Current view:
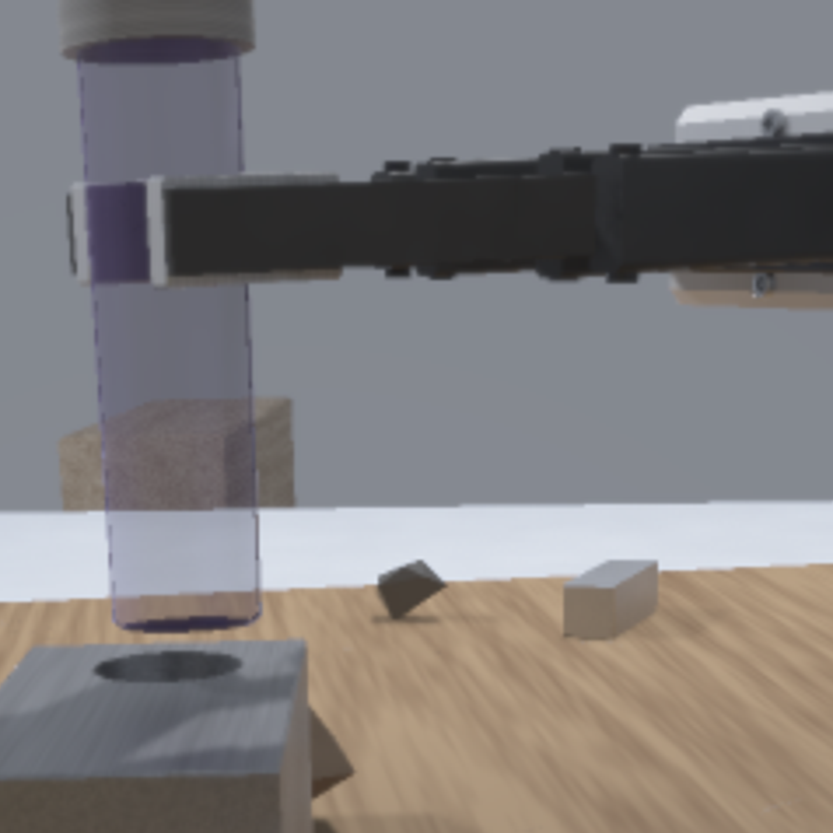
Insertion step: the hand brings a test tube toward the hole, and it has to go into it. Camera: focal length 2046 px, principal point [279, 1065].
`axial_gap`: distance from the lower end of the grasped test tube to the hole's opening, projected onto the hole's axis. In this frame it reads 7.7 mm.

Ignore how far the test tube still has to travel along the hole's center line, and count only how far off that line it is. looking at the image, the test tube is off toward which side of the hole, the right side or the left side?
the right side

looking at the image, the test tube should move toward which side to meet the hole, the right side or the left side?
the left side

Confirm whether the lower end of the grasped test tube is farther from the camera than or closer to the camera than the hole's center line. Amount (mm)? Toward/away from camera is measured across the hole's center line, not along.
Can't tell exactly from this view: somewhere between 10.0 mm closer and 2.0 mm farther. I'd look again from closer, or from another side.

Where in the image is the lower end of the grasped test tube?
[187, 624]

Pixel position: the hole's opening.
[168, 666]

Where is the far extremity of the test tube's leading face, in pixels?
[187, 617]

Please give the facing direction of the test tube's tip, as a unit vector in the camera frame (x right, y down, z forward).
[0.04, 0.95, 0.32]

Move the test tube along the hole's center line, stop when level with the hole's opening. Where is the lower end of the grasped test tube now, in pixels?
[190, 675]

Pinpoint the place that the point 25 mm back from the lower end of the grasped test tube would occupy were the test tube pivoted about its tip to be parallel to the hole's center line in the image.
[178, 454]
